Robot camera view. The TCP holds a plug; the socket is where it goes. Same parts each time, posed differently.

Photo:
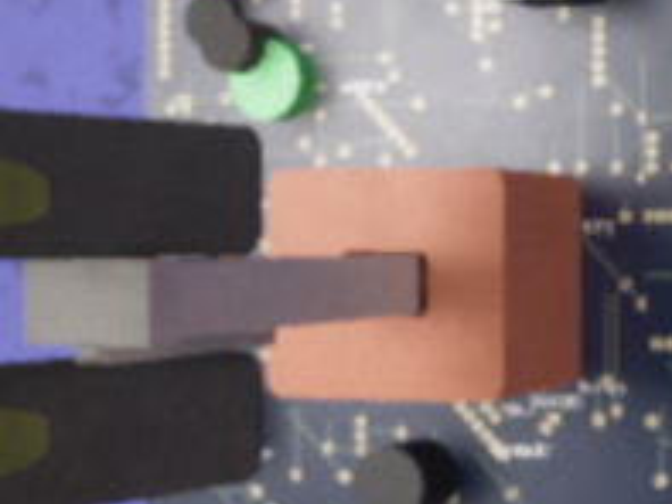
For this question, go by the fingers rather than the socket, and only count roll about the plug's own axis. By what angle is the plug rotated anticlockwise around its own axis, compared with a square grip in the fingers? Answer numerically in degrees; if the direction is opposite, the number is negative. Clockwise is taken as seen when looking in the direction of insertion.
0
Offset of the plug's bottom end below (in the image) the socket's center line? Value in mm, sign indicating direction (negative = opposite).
0.0
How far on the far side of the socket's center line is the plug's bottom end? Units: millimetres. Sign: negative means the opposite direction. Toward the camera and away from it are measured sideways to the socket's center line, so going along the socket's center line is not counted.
0.0
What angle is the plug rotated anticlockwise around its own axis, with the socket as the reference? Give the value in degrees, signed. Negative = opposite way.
0
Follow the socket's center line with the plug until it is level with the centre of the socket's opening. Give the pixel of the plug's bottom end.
(383, 284)

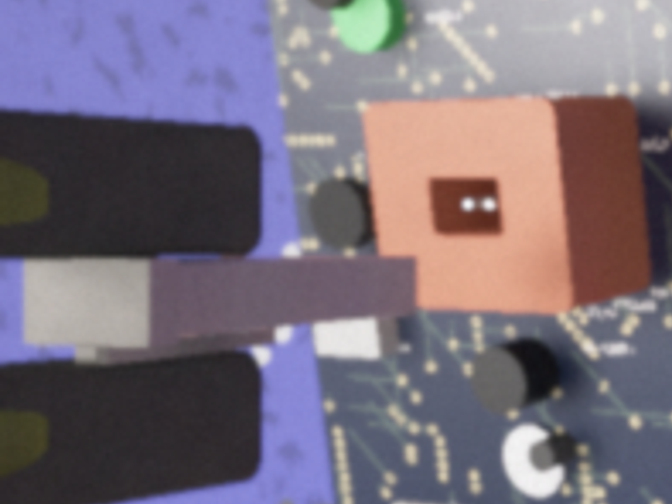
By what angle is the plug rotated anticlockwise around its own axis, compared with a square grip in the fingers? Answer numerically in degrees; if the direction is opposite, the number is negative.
0
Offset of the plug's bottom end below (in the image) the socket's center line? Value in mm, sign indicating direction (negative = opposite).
5.4
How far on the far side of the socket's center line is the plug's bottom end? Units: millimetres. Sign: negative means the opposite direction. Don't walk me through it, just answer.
-0.7
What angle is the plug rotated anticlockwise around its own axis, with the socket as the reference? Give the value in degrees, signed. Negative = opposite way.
0
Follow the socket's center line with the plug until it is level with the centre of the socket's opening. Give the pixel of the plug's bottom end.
(484, 262)

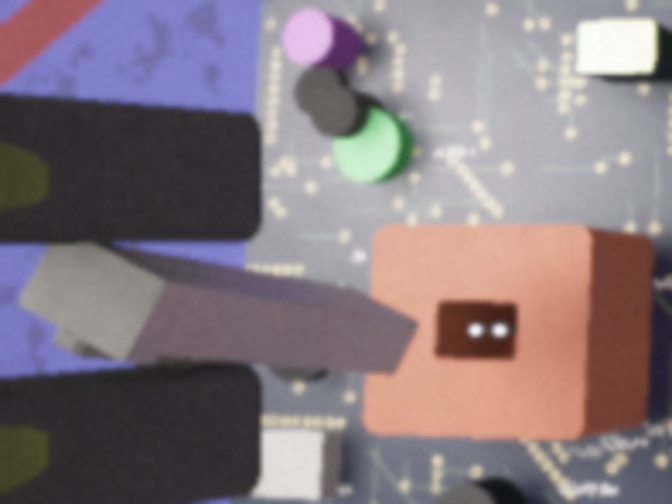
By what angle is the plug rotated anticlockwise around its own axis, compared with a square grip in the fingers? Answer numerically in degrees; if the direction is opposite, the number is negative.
-22
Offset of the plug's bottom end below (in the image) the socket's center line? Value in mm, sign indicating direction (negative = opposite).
-0.1
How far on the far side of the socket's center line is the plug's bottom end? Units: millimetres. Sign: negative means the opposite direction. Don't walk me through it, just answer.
1.4
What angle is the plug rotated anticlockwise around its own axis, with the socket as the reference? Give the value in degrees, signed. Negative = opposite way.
-22
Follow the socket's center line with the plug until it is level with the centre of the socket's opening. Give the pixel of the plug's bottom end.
(462, 329)

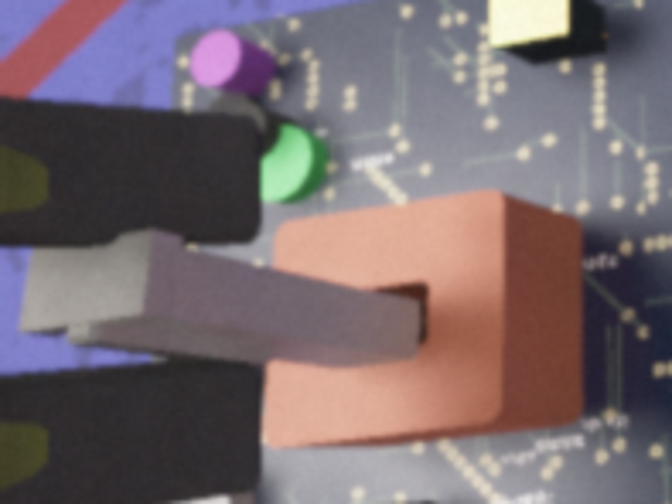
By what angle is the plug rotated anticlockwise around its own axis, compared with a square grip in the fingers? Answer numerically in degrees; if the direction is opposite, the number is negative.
8
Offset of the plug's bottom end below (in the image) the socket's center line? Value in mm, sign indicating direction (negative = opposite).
1.5
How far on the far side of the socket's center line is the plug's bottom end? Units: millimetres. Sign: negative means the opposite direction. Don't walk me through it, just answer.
-0.3
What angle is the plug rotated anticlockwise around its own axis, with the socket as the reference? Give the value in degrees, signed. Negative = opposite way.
0
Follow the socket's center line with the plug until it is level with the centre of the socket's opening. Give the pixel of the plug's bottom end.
(382, 336)

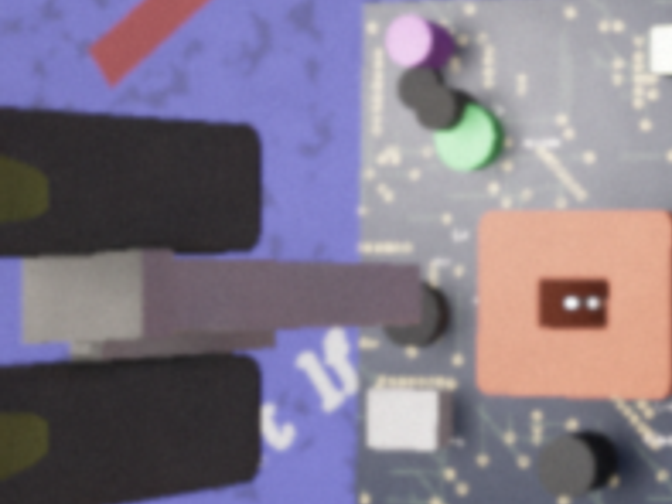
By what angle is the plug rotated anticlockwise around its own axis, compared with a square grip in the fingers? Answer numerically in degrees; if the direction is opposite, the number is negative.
4
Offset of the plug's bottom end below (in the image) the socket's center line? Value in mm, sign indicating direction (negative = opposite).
-1.7
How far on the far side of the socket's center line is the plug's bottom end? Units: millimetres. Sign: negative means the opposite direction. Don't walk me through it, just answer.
-0.2
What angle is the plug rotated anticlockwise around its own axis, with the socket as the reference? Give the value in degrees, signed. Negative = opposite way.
4
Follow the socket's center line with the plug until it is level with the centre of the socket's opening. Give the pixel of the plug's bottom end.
(573, 286)

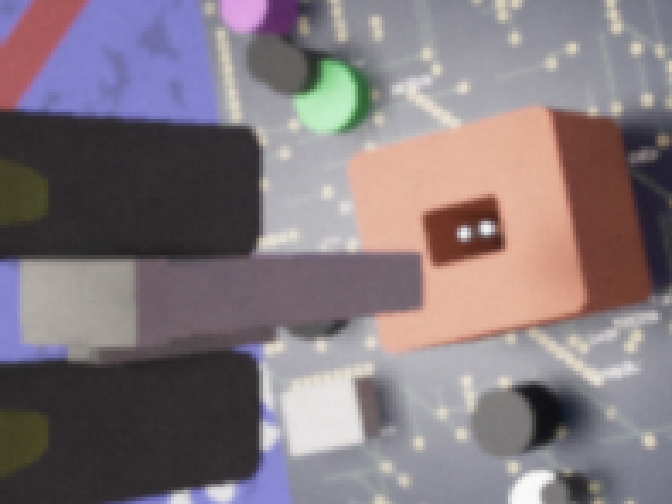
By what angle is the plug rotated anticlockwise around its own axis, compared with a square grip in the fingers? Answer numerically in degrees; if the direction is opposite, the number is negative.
0
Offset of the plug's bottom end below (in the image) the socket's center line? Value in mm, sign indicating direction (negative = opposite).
4.1
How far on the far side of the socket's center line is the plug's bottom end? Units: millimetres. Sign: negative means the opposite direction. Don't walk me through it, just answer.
-2.2
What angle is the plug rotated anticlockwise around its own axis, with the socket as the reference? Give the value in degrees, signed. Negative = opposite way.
-12
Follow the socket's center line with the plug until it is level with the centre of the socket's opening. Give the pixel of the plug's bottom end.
(485, 274)

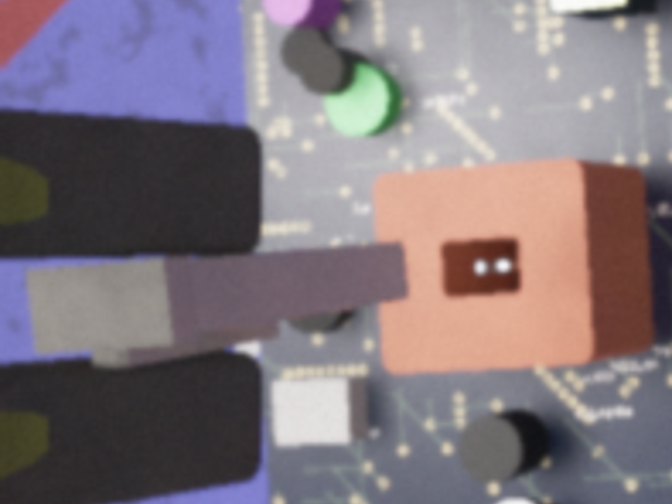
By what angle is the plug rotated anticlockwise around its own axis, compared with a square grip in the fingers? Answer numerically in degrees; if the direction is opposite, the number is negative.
4
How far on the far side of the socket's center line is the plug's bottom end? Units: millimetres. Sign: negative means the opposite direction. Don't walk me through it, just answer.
0.0
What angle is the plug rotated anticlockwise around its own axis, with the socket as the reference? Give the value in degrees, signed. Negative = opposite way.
1
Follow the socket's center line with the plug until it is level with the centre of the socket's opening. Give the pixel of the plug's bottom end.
(481, 267)

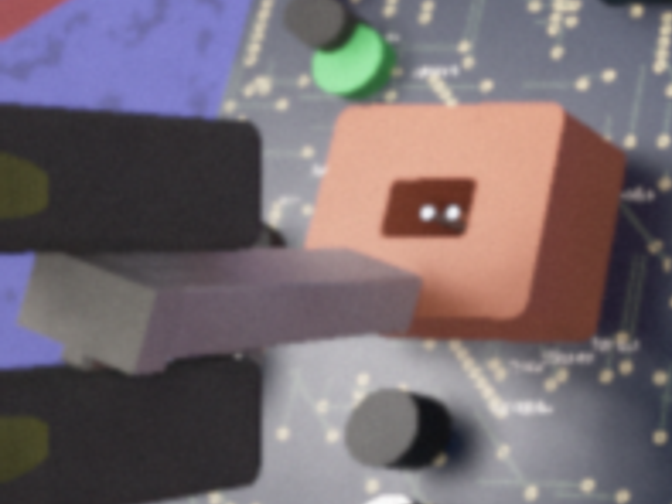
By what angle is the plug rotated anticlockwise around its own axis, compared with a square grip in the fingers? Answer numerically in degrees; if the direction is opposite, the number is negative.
-19
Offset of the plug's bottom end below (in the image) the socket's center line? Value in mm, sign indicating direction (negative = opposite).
7.8
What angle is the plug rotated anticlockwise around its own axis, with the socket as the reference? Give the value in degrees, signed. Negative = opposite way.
-19
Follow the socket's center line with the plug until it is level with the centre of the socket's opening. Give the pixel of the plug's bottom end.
(399, 295)
